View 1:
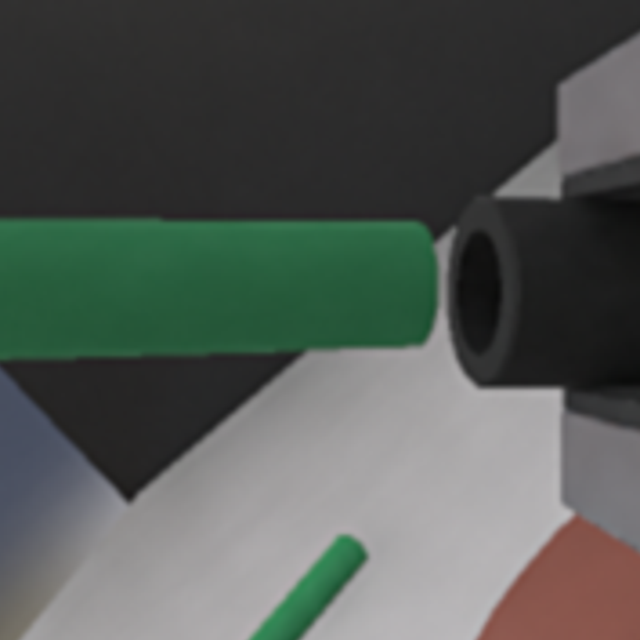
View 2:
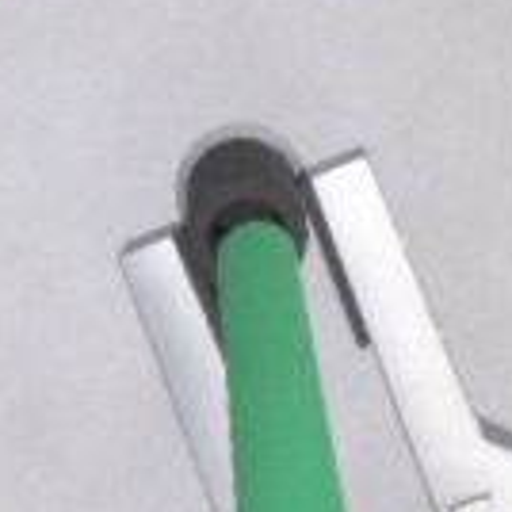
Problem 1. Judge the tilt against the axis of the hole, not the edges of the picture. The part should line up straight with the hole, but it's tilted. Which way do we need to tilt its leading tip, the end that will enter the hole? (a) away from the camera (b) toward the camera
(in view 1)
b
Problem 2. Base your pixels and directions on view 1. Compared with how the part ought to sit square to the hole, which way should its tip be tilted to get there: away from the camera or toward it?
Toward it
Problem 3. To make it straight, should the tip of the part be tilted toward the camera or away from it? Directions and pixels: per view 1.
The tip should be tilted 3° toward the camera.
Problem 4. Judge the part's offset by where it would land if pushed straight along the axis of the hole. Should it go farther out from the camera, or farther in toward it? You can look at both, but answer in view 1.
Farther out from the camera, 1.3 mm.
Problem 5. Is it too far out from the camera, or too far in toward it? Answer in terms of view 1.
Too far in toward the camera, 1.3 mm.
